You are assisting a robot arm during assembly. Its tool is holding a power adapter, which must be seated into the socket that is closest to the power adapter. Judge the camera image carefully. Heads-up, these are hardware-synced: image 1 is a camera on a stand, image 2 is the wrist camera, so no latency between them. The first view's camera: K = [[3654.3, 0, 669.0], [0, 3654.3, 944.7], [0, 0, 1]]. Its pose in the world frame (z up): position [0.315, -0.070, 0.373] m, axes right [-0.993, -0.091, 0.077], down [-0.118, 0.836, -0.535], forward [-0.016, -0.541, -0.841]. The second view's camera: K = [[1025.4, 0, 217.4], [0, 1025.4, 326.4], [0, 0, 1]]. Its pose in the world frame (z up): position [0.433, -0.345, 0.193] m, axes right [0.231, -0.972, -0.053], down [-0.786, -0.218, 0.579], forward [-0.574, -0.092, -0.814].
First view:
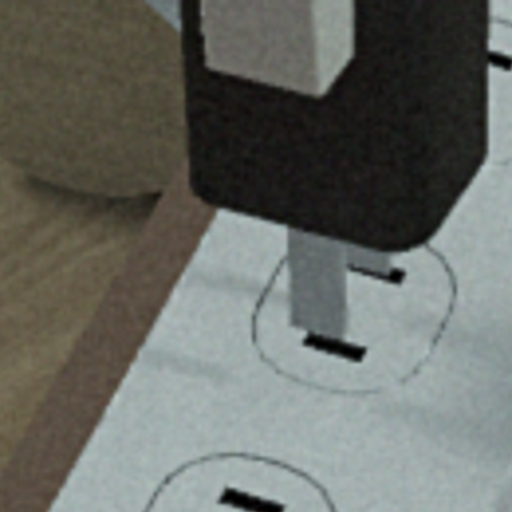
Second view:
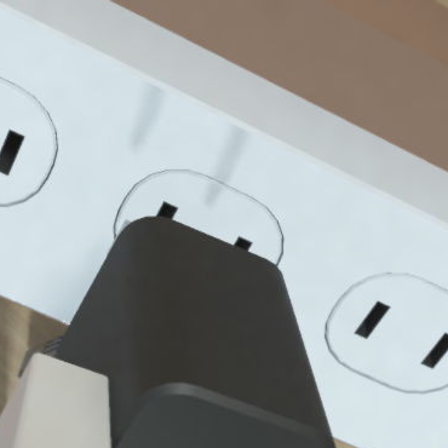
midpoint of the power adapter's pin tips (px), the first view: [342, 299]
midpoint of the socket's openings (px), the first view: [354, 307]
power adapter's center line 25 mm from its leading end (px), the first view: [338, 112]
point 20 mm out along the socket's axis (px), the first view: [355, 183]
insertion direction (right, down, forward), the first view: [-0.08, 0.54, 0.84]
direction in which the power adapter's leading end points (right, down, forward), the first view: [-0.05, 0.67, 0.74]
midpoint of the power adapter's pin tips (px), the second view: [159, 253]
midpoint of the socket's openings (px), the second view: [198, 240]
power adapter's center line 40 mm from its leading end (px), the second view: [183, 431]
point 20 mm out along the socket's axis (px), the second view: [188, 314]
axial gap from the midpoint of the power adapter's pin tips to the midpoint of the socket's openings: 7.2 mm
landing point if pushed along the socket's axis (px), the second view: [164, 228]
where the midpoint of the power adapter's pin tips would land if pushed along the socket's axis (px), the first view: [342, 343]
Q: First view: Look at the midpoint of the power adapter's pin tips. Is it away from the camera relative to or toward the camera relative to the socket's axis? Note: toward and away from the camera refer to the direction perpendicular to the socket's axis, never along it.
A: toward
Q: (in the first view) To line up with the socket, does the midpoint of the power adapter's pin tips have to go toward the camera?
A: no
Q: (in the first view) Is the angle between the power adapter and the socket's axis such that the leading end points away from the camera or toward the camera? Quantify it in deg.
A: toward, 10 deg
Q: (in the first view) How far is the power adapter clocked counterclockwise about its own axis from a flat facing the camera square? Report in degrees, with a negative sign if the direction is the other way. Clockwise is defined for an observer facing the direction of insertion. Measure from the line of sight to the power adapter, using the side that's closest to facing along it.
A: -24
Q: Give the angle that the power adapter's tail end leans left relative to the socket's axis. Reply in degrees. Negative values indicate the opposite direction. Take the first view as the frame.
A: 1
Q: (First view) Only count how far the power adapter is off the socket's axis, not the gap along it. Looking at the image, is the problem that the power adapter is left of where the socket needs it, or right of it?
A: It's left of it.
